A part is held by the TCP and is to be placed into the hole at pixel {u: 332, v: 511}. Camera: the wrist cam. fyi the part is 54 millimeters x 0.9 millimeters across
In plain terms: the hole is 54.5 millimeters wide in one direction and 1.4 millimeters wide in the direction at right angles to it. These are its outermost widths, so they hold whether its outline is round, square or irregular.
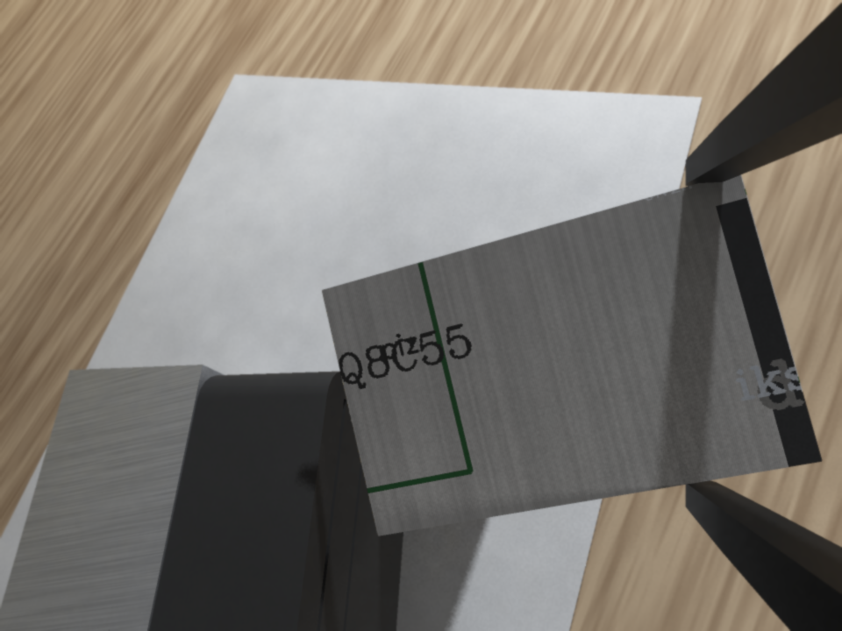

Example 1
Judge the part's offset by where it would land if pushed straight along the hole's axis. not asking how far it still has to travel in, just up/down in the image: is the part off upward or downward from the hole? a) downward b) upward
b
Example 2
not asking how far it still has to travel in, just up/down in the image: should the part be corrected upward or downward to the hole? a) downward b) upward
a
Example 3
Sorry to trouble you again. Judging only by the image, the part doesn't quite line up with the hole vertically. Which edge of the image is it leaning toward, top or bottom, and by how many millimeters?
Top, 22.1 mm
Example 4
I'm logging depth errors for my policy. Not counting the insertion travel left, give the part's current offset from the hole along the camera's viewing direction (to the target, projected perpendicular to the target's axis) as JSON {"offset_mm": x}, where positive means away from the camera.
{"offset_mm": -16.2}
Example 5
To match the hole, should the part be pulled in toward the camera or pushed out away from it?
Pushed out
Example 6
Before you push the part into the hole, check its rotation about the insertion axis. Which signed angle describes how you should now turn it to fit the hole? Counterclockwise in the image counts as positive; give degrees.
-22°
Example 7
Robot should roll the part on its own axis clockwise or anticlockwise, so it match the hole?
clockwise
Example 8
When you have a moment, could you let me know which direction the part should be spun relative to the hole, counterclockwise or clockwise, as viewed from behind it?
Clockwise
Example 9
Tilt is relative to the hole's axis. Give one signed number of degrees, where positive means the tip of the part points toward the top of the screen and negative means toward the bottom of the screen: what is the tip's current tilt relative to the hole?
-11
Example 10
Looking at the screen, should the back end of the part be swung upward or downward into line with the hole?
downward
